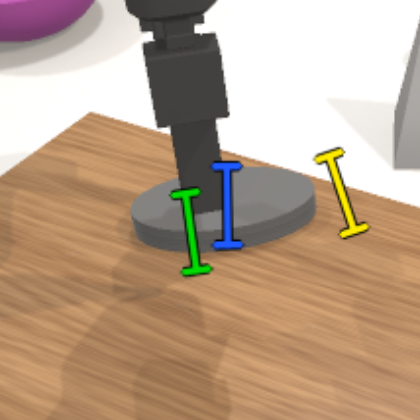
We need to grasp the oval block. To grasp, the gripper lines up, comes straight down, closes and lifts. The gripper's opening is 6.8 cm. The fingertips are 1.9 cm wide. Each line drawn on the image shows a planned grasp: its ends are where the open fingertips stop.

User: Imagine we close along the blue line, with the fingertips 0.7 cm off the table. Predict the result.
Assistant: It's held firmly, and lifts cleanly.
